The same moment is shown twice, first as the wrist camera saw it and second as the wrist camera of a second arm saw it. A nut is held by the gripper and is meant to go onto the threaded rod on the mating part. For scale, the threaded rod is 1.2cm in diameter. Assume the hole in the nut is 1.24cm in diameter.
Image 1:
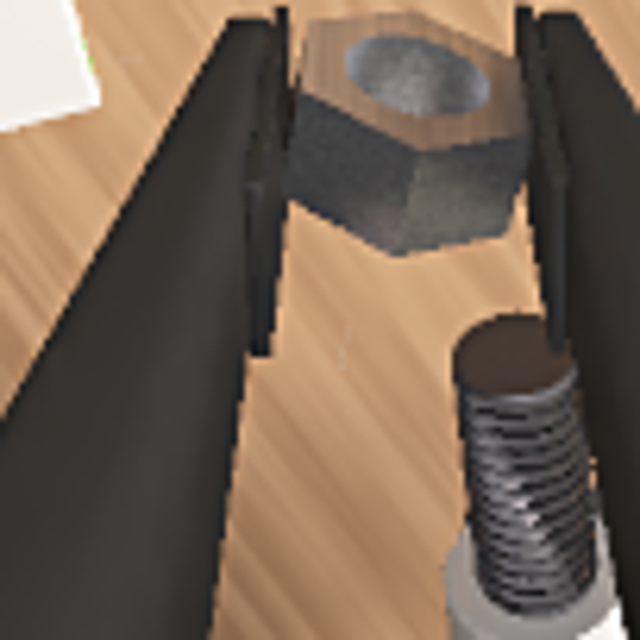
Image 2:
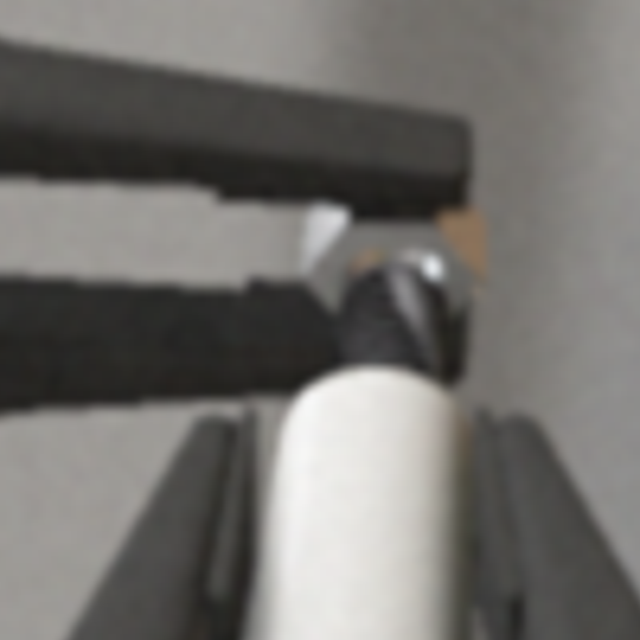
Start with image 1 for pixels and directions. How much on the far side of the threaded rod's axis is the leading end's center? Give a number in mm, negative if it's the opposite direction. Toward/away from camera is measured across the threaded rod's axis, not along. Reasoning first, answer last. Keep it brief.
Image 1: leading end at [392, 177], threaded rod at [515, 352]
Image 2: leading end at [393, 281], threaded rod at [394, 306]
Let g be the gap along the axis, d the offset away from image 1's camera, and s the offset to the right in image 1
s ≈ -9.1 mm
In image 1 it looks 14.4 mm out along the axis: 0.77 g + 0.64 d + 0.03 s = 14.4
In image 2 it looks -0.4 mm across the axis (right is positive): 1.0 d - 0.06 s = -0.4
Solving: g = 19.8 mm, d = -0.9 mm
So: -0.9
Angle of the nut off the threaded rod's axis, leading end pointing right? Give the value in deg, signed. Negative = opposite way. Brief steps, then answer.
Leading end at [392, 177]
10 mm back along its center line: [416, 76]
If it were straight, that would be at [379, 74]
The difference has a component of 36.3 px right
At about 11.96 px/mm, that's 36.3 / 11.96 = 3.0 mm
Its back end leans asin(3.0 / 10) = 17° that way, so its leading end points left
So: -17
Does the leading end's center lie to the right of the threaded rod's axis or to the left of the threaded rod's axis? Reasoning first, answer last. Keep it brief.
Leading end at [392, 177], threaded rod at [515, 352]
Gap along the axis ≈ 19.8 mm
Pushed straight on, it lands at [415, 370]
Its miss has a component of 101.4 px left
Scale that way ≈ 11.19 px/mm
Offset = 101.4 / 11.19 = 9.1 mm
So: left
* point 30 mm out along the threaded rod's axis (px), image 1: [486, 55]
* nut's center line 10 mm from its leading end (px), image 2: [396, 220]
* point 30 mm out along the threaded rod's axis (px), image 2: [406, 175]
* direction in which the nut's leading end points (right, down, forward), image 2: [-0.05, 0.65, -0.75]
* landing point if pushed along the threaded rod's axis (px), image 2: [383, 377]
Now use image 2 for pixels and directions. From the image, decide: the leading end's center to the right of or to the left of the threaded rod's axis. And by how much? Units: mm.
left, 0.4 mm
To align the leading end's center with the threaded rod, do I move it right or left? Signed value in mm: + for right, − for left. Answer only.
0.4
